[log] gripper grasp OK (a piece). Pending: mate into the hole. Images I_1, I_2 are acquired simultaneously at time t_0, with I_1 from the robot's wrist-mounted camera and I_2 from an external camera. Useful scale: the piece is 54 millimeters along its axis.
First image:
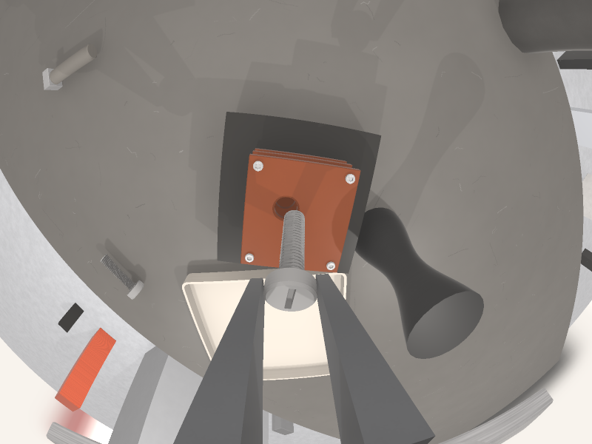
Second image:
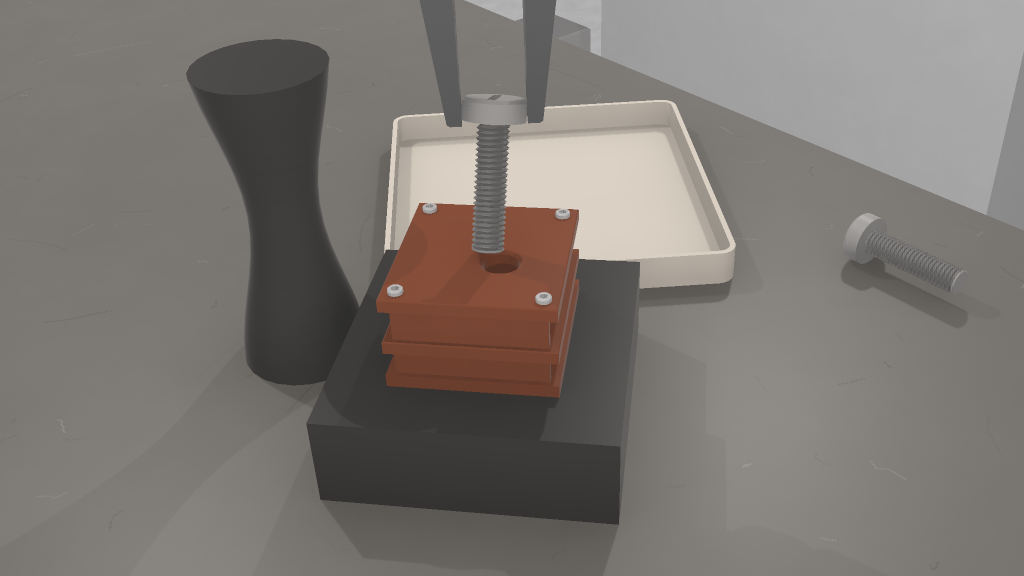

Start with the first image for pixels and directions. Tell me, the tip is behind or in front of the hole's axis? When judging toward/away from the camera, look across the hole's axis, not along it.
behind
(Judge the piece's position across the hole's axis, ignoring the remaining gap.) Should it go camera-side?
Yes.
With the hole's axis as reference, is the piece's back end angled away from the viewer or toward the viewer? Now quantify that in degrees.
away, 17 deg
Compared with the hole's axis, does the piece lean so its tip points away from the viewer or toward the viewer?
toward
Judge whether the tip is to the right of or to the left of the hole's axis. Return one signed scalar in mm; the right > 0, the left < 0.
4
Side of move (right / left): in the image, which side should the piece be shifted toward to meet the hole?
Left
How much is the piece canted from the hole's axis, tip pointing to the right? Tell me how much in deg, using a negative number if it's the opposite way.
7
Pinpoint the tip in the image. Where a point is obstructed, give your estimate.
(294, 217)
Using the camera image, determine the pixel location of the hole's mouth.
(285, 208)
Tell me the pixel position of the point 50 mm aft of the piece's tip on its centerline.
(290, 291)
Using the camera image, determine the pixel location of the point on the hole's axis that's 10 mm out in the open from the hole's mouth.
(286, 214)
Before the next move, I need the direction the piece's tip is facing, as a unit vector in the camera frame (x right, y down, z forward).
[0.03, -0.64, 0.77]
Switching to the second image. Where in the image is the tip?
(487, 249)
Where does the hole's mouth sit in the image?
(501, 261)
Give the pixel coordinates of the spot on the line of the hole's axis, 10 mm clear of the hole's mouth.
(499, 237)
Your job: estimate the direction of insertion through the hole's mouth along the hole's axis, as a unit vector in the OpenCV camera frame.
[0.04, 0.83, 0.56]
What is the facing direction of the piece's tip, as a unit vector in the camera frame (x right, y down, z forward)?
[-0.05, 0.96, 0.28]
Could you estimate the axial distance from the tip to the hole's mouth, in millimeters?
2 mm
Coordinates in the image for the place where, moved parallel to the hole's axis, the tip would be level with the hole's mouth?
(488, 255)
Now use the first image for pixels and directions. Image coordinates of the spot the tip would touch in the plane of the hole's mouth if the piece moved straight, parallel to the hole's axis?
(294, 216)
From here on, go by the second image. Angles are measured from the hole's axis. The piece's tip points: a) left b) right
a
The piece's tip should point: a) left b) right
b
